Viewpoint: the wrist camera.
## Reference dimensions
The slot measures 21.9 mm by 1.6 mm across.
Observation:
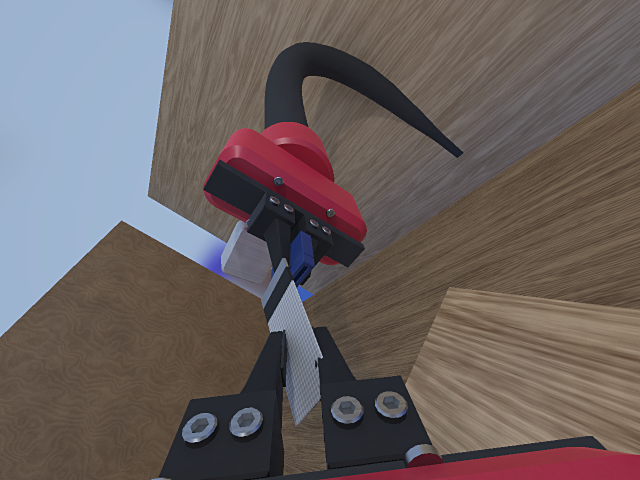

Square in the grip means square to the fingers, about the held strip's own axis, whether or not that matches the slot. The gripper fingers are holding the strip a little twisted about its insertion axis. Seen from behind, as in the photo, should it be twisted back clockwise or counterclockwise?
Counterclockwise

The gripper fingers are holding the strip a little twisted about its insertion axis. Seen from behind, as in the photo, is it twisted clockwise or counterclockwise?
Clockwise

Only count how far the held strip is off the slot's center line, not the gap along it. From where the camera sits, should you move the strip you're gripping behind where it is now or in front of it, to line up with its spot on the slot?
Behind

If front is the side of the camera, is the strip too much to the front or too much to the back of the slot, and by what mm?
Too much to the front, 12.8 mm.

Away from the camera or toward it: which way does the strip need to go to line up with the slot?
away

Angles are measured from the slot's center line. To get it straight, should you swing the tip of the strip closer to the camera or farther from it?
farther

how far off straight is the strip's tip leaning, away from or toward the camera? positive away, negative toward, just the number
-10°

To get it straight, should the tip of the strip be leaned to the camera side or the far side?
Lean it 10° to the far side.

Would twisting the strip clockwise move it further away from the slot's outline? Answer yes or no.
No

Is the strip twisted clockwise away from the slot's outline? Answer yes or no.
No

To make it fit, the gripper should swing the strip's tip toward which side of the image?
Right

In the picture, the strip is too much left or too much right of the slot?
Too much left

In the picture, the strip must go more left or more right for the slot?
More right

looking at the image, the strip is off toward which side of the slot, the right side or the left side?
the left side
